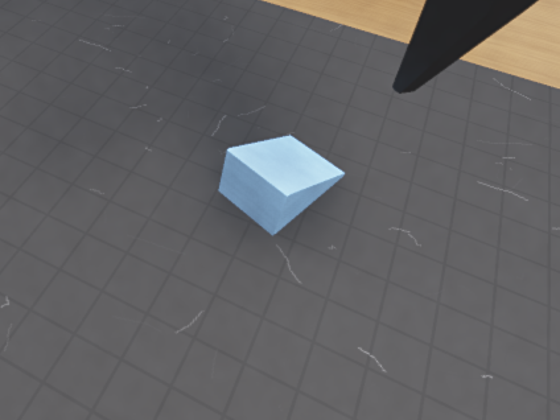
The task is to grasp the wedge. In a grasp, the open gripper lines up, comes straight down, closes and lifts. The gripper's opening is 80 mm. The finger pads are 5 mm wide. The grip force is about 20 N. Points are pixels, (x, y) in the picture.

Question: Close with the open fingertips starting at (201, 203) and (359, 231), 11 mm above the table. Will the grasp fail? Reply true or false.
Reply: true
